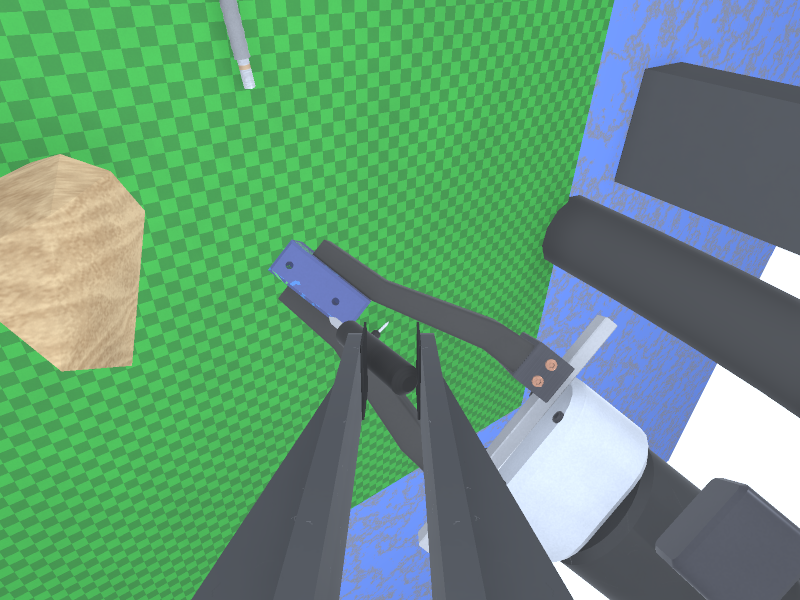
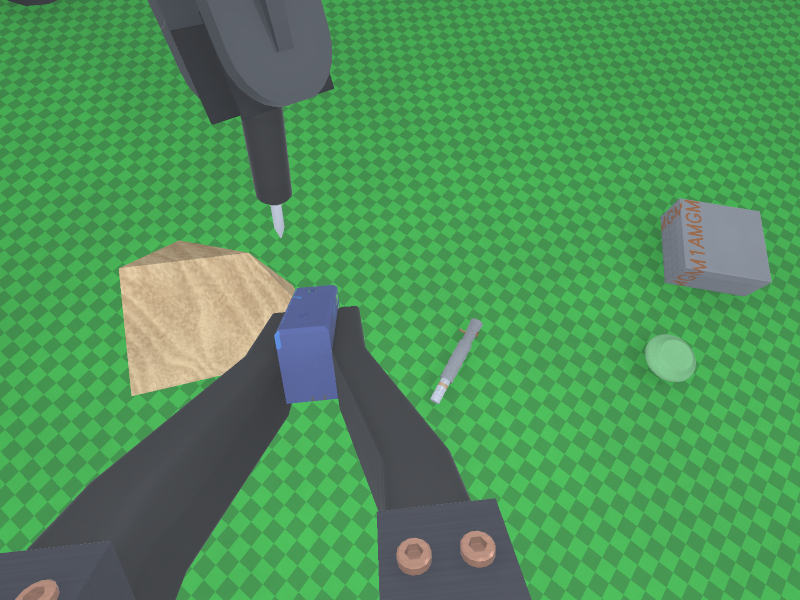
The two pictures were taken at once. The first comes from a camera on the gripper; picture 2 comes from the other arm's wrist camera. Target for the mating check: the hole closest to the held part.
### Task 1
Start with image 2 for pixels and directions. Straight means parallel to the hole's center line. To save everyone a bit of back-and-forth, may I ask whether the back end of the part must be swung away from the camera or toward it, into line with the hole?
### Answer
Away

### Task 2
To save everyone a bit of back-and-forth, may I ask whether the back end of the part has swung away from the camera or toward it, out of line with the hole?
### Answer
Toward

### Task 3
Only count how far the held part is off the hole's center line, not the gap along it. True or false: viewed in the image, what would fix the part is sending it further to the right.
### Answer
True

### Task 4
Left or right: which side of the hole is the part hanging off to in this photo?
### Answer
left

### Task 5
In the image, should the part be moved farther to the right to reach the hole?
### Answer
Yes

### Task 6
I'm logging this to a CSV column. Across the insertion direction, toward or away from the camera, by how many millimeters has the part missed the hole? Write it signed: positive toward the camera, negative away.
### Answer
2

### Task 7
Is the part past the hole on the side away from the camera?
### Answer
No

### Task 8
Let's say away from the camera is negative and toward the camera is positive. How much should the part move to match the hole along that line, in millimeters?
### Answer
-2 mm
